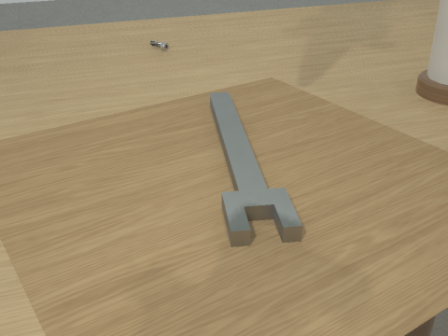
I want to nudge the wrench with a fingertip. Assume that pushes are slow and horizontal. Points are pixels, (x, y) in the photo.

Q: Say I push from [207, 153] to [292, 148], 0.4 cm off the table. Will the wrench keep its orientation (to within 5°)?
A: No
